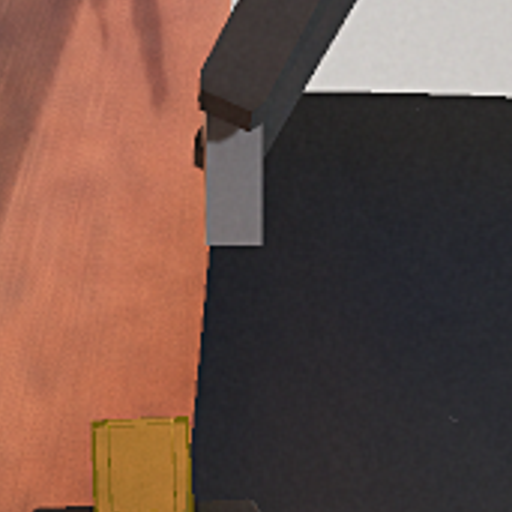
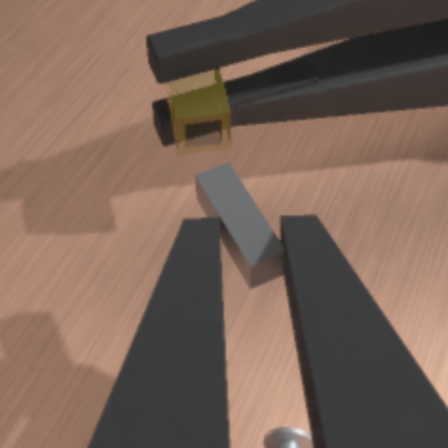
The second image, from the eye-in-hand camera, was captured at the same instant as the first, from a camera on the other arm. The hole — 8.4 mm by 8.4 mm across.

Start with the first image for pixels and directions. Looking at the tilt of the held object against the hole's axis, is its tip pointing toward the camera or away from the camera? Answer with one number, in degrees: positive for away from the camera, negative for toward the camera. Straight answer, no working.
16
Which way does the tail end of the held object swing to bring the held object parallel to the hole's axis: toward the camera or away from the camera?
away
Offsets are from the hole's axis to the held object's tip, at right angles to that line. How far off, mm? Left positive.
-13 mm
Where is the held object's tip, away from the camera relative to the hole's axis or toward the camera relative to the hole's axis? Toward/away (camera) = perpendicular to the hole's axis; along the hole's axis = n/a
away
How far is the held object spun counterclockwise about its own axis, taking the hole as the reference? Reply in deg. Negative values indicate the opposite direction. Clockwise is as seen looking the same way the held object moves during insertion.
0
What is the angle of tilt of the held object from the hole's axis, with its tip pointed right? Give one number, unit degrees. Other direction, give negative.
-2
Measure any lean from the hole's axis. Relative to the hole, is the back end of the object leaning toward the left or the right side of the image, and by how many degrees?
Toward the right side, 2 degrees
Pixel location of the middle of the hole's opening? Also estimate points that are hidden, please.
(139,422)
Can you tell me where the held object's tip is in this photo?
(231,245)
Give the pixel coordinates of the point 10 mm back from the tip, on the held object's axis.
(231,171)
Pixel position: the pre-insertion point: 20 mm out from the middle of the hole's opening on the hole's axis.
(134,271)
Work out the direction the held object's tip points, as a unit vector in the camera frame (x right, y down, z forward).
[0.00, 0.98, 0.22]
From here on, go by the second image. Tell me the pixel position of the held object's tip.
(212,180)
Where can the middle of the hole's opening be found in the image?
(203,134)
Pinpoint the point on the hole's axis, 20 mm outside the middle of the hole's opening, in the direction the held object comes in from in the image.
(218,205)
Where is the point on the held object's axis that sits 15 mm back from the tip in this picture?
(246,235)
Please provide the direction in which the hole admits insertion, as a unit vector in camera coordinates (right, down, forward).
[-0.16, -0.72, 0.67]
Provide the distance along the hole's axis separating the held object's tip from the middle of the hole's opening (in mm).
24
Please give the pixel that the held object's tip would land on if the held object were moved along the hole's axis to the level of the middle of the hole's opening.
(194,94)
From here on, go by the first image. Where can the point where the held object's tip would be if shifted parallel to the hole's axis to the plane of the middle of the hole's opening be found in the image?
(240,419)
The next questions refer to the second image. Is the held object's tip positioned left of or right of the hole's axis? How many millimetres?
0 mm
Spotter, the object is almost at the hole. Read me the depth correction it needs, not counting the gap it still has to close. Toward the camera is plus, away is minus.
-13 mm
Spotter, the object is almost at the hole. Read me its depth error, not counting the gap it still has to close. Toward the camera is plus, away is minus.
+13 mm
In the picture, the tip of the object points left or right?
left
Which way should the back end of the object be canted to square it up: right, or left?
It should be canted left.
